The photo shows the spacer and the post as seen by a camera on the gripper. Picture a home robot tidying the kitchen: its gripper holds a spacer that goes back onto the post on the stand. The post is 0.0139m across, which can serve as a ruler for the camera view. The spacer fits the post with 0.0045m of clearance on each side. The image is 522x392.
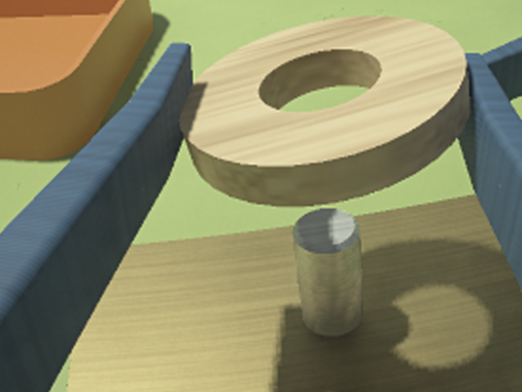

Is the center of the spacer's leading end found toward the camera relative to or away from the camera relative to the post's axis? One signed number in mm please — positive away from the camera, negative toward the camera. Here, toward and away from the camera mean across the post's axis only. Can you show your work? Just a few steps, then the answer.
Bottom at [328, 116], post at [326, 226]
Gap along the axis ≈ 25.0 mm
Pushed straight on, it lands at [334, 216]
Its miss has a component of 9.6 px away from the camera
Scale that way ≈ 3.22 px/mm
Offset = 9.6 / 3.22 = 3.0 mm
Answer: 3.0
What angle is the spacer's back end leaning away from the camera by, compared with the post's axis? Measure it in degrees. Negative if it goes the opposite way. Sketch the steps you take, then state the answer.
If it were straight, the spacer would be seen about 57° from end-on
It's seen about 60° from end-on
Its back end leans 60 - 57 = 3° away from the camera, so its bottom points toward the camera
Answer: 3
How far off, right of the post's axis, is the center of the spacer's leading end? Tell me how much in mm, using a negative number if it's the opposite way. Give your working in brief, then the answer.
Bottom at [328, 116], post at [326, 226]
Gap along the axis ≈ 25.0 mm
Pushed straight on, it lands at [334, 216]
Its miss has a component of 9.4 px right
Scale that way ≈ 4.87 px/mm
Offset = 9.4 / 4.87 = 1.9 mm
Answer: 1.9
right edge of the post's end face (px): [354, 224]
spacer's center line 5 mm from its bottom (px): [323, 94]
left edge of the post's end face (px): [297, 228]
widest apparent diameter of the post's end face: 57 px
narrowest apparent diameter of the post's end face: 38 px
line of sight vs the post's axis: 47 degrees
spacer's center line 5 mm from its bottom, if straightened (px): [327, 94]
